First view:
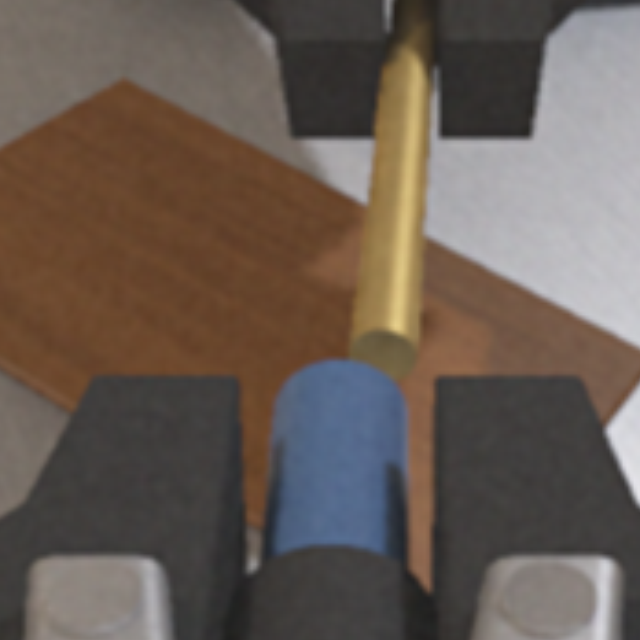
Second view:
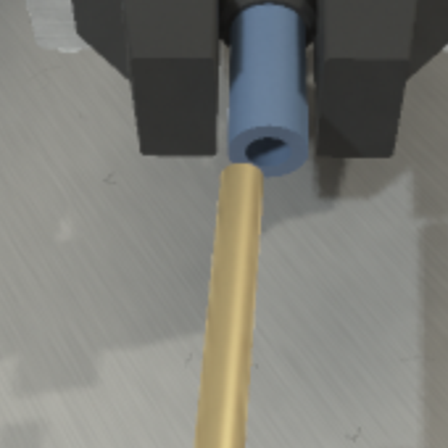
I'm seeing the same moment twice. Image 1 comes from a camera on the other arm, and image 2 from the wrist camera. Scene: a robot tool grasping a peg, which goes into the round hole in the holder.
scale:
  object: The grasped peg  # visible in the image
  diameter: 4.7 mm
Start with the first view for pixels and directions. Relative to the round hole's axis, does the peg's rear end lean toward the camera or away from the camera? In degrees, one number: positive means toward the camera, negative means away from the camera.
3
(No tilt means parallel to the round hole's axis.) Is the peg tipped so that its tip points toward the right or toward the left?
Its tip points toward the left.
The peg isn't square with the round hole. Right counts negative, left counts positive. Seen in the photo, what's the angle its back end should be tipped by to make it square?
3°
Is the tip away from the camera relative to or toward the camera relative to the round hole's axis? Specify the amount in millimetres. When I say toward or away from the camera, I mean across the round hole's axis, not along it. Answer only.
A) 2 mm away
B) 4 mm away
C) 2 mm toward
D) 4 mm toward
C
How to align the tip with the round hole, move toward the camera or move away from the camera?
Away
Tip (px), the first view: (383, 356)
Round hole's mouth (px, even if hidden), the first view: (340, 415)
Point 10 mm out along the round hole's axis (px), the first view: (344, 329)
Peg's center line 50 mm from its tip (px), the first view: (412, 24)
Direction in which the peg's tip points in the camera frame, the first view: [-0.05, 0.49, -0.87]
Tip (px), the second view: (242, 177)
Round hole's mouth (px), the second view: (268, 152)
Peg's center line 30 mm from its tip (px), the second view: (221, 423)
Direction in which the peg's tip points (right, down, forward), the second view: [0.08, -0.80, 0.60]
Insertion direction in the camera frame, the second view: [0.02, -0.83, 0.56]
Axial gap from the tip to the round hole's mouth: 5 mm
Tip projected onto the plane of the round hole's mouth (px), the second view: (242, 143)
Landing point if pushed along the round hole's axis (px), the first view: (383, 398)
